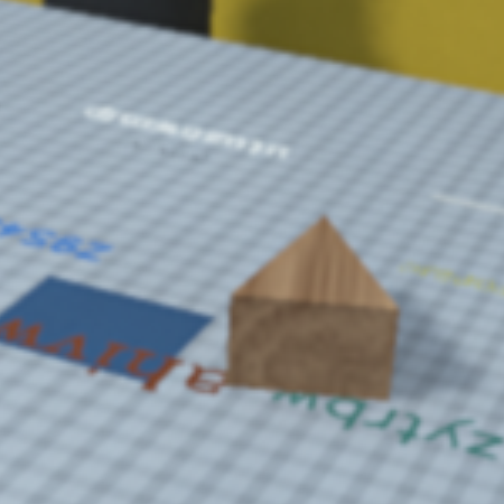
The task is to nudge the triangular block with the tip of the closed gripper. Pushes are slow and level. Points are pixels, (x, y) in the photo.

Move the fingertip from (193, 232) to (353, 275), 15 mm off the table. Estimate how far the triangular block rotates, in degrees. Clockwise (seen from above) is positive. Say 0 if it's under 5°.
42

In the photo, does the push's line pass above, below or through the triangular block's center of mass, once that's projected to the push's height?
Above it

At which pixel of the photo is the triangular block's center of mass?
(314, 316)

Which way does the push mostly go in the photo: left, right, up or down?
right
